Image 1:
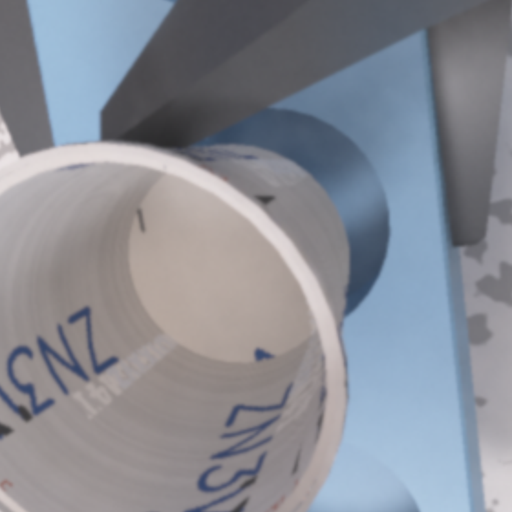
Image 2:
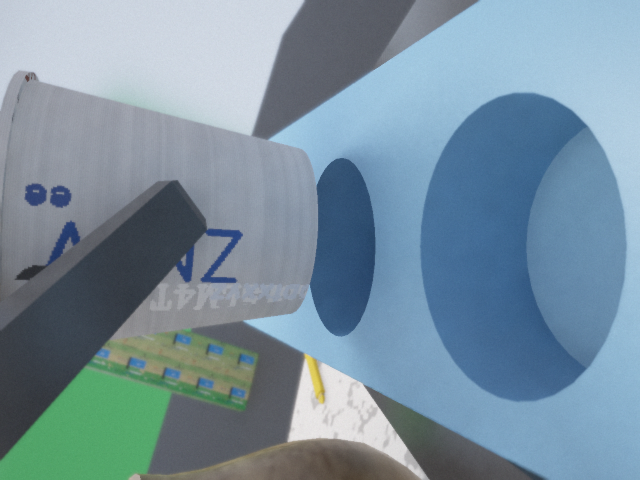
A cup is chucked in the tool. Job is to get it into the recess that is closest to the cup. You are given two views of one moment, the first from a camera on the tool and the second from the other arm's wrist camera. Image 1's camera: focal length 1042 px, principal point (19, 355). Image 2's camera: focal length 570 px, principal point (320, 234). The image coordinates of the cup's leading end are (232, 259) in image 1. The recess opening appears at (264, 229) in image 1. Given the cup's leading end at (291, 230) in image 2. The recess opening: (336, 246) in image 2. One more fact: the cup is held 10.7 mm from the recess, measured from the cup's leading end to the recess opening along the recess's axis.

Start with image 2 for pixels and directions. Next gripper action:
Shift the cup 3.8 mm down in the image and 2.7 mm towards the camera. Then push it straight in.
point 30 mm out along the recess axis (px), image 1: (224, 266)
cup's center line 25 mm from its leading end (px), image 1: (188, 299)
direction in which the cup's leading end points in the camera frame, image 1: [0.44, -0.33, 0.83]
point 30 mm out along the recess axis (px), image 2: (213, 245)
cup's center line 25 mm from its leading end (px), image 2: (186, 225)
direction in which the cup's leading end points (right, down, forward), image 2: [0.94, 0.05, 0.33]
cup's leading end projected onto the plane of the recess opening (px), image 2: (332, 231)
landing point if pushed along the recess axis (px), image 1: (246, 246)

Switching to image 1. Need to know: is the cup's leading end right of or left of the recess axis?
left

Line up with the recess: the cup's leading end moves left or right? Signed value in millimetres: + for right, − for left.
3.2
